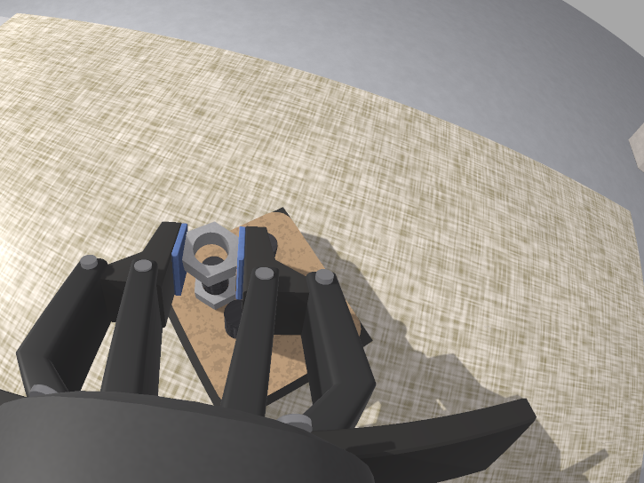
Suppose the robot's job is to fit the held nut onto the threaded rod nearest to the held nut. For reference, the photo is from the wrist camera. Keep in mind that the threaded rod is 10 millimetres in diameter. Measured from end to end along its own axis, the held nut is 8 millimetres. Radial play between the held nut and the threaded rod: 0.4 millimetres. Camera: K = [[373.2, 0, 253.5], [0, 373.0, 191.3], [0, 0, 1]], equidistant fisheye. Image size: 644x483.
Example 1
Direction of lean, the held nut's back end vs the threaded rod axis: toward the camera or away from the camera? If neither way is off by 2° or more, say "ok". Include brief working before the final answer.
If it were straight, the held nut would be seen about 23° from end-on
It's seen about 23° from end-on
Its back end leans 23 - 23 = 0°
So: ok

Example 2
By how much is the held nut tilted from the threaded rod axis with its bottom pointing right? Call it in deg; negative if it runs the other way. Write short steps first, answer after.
Bottom at (211, 259)
10 mm back along its center line: (211, 246)
If it were straight, that would be at (209, 246)
The difference has a component of 1.3 px right
At about 3.42 px/mm, that's 1.3 / 3.42 = 0.4 mm
Its back end leans asin(0.4 / 10) = 2° that way, so its bottom points left
So: -2

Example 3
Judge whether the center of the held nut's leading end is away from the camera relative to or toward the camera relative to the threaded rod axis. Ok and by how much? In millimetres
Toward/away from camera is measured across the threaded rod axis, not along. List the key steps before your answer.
Bottom at (211, 259), threaded rod at (213, 268)
Gap along the axis ≈ 16.0 mm
Pushed straight on, it lands at (213, 277)
Its miss has a component of 9.1 px toward the camera
Scale that way ≈ 2.61 px/mm
Offset = 9.1 / 2.61 = 3.5 mm
So: toward, 3.5 mm
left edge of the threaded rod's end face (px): (200, 269)
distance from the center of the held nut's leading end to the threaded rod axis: 3.5 mm
